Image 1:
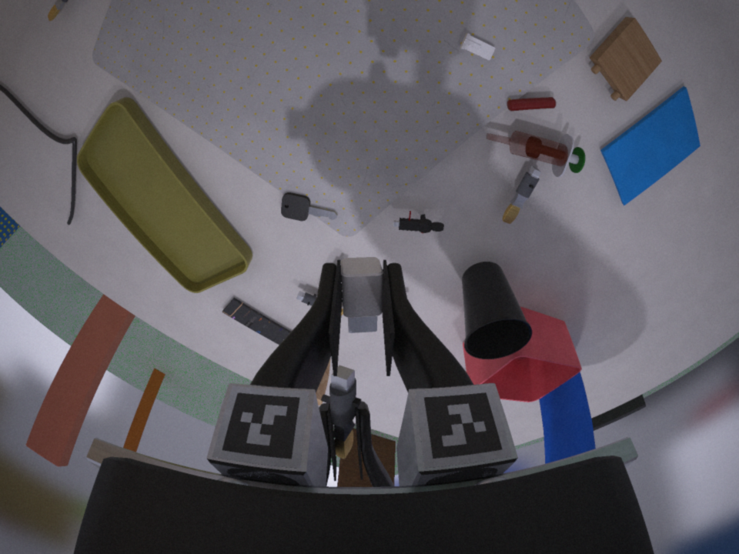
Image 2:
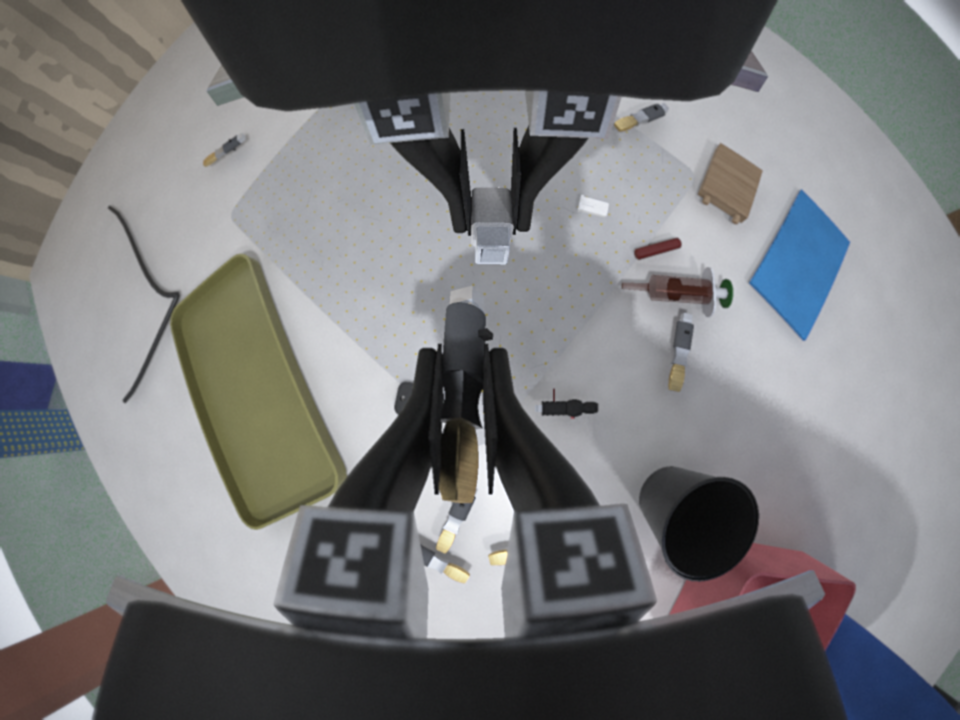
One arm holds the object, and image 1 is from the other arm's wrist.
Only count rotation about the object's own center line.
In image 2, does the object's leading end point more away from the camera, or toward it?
Away
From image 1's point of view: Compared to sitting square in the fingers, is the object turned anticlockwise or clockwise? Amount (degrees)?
Clockwise, 29.1°
